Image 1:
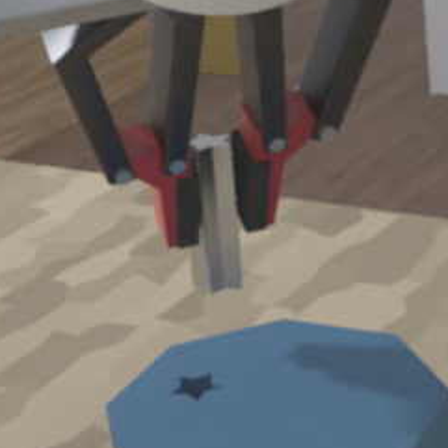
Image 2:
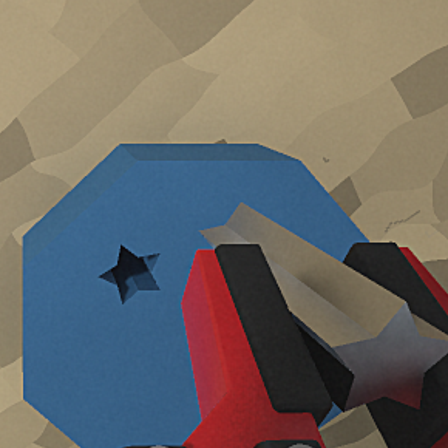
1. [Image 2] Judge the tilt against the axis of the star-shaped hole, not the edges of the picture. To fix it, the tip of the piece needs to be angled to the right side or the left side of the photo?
It needs to be angled to the right side.
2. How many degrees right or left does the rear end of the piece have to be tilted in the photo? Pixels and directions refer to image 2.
3° left.
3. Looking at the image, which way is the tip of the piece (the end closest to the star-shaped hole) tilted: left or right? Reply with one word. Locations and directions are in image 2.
left
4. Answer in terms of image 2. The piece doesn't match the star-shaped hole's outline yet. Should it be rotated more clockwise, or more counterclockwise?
It should be rotated more counterclockwise.
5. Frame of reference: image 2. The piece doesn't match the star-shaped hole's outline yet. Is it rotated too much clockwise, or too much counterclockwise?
It's rotated too much clockwise.
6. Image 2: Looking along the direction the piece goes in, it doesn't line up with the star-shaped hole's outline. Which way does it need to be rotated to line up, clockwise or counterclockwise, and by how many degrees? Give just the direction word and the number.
counterclockwise 22
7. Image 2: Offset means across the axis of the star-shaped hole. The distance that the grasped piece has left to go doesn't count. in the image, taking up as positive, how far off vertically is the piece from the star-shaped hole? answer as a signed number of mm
+16 mm
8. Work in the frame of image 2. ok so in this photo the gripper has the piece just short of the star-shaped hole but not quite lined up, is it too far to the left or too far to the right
too far to the right
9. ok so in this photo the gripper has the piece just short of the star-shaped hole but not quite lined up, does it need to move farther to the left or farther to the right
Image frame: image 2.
farther to the left
